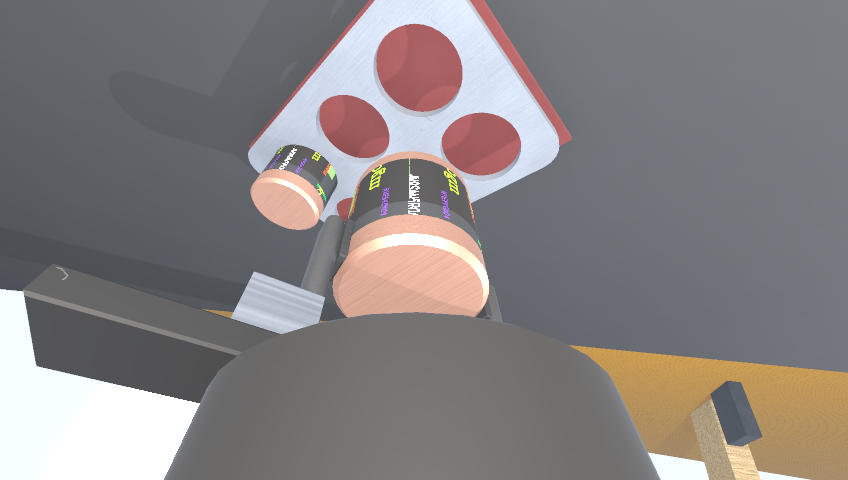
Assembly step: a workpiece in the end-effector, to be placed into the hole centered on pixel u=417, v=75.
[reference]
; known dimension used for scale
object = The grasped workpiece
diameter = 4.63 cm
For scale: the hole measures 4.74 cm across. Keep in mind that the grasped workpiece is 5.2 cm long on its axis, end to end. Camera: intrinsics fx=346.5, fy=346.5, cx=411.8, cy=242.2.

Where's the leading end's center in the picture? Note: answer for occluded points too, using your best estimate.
(411, 201)
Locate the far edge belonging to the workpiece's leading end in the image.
(397, 240)
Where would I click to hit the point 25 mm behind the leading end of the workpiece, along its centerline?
(411, 240)
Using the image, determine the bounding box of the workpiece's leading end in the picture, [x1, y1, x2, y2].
[359, 154, 462, 241]
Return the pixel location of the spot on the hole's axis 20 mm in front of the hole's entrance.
(409, 93)
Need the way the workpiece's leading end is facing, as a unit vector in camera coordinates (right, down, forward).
[0.00, -0.64, 0.77]
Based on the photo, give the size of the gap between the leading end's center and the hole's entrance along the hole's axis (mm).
78.3
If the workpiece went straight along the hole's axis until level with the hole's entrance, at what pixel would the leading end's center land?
(439, 106)
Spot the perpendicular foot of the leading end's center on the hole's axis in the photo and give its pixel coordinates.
(377, 166)
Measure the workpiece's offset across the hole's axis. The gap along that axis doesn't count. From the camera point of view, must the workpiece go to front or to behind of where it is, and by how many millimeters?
To front, 11.5 mm
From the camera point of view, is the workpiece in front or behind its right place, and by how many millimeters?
Behind, 11.5 mm
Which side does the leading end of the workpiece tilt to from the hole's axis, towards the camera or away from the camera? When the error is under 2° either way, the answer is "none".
away
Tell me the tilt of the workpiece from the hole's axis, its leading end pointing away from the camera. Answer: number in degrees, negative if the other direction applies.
13
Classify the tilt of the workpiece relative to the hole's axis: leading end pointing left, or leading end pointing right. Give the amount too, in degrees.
8° left
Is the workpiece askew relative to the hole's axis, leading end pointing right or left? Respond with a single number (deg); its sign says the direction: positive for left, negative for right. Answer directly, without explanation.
8
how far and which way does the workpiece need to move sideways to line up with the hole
17.2 mm left
